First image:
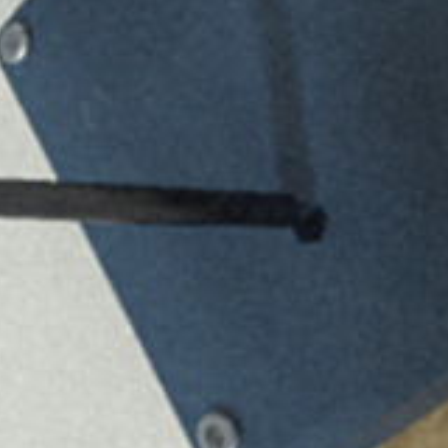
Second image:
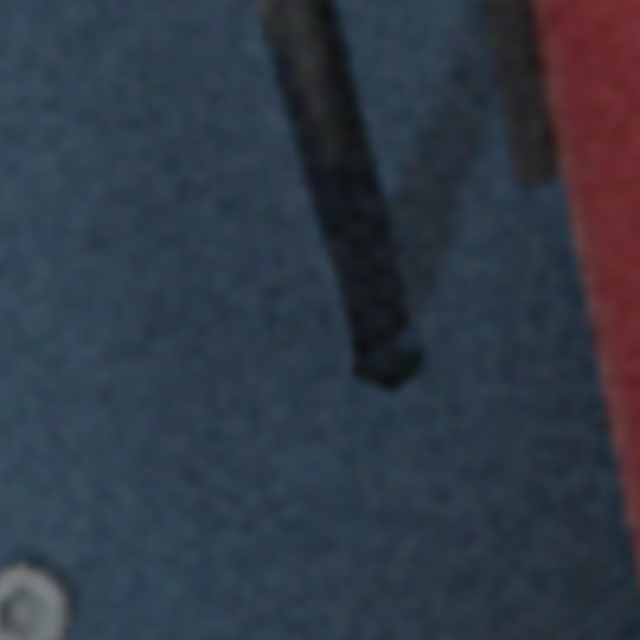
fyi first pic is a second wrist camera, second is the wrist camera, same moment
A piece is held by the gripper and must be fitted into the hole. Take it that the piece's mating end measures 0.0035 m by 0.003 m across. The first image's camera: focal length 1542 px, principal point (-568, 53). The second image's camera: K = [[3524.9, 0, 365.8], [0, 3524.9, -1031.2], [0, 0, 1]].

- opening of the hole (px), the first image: (308, 222)
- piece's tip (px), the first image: (288, 211)
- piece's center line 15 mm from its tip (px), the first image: (148, 204)
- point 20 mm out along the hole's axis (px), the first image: (131, 203)
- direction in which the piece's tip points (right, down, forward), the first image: [0.96, 0.06, 0.27]
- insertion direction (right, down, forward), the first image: [0.94, 0.11, 0.33]
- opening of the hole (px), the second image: (387, 352)
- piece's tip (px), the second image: (379, 317)
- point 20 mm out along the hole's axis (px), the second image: (377, 182)
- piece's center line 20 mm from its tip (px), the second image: (334, 148)
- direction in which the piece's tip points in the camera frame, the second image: [0.11, 0.67, 0.73]
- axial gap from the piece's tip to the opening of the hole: 1.3 mm
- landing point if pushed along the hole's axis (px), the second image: (380, 328)
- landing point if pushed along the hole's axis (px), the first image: (299, 212)
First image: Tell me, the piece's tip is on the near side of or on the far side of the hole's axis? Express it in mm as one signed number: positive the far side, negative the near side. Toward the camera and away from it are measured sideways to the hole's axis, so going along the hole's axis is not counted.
1.0
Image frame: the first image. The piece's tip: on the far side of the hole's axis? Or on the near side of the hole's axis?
far side
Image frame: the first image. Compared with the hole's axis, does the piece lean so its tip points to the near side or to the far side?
near side
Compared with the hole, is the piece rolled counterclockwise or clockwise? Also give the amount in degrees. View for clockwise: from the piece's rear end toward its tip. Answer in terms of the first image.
2.4° counterclockwise
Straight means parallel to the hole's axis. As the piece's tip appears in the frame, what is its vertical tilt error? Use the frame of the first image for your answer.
Tip tilted up
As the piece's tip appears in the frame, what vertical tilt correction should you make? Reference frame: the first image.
Tip tilted down
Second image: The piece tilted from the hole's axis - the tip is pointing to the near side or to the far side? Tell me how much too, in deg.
0.0°
